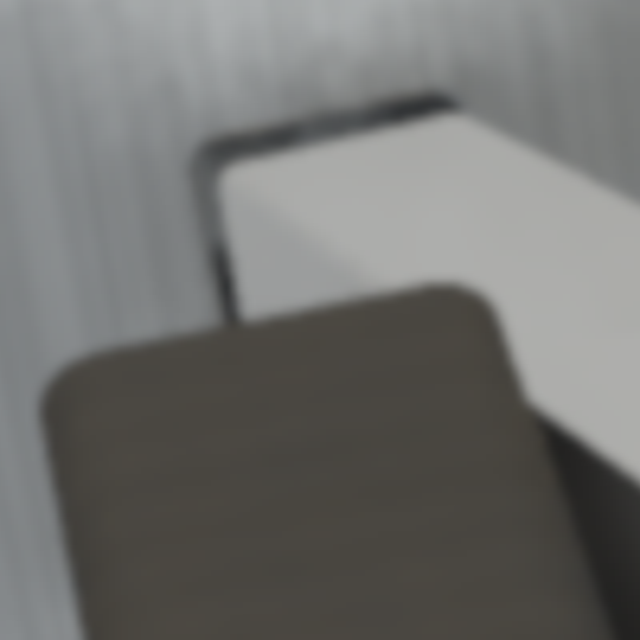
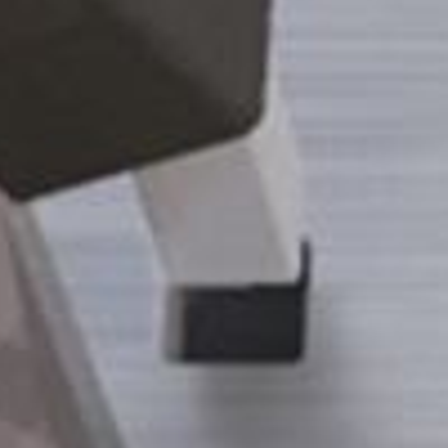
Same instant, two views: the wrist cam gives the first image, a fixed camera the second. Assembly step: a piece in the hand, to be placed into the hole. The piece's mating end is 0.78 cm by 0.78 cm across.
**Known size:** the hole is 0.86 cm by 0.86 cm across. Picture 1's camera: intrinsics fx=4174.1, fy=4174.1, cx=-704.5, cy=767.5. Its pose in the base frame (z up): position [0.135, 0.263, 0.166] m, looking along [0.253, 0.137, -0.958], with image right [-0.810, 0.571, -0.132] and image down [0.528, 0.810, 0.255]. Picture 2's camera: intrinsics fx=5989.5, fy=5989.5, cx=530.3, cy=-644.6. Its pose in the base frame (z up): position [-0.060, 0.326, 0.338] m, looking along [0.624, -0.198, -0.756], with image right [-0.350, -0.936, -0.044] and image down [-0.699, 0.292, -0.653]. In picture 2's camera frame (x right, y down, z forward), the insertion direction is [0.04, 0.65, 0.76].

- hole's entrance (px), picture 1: (347, 245)
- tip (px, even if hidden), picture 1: (360, 261)
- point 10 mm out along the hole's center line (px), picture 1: (383, 290)
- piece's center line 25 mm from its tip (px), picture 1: (597, 428)
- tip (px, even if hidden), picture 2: (236, 227)
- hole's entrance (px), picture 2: (236, 300)
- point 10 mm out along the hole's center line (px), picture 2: (222, 210)
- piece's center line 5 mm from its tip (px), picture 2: (224, 190)
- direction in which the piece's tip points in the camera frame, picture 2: [0.10, 0.56, 0.82]
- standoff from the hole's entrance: 7.6 mm
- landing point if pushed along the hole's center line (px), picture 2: (247, 295)
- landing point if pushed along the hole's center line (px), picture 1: (333, 228)
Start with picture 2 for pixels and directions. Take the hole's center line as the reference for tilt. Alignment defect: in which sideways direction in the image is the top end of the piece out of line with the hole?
Left
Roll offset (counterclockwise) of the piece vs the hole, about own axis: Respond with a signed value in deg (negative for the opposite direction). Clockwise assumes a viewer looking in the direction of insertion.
0
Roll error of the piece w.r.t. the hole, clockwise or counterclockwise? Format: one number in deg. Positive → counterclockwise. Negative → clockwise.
0
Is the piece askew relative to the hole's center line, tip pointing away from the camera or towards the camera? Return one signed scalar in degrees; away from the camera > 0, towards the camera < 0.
+6
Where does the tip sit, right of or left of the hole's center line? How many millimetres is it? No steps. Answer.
right, 0.7 mm
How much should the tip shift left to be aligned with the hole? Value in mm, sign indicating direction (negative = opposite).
+0.7
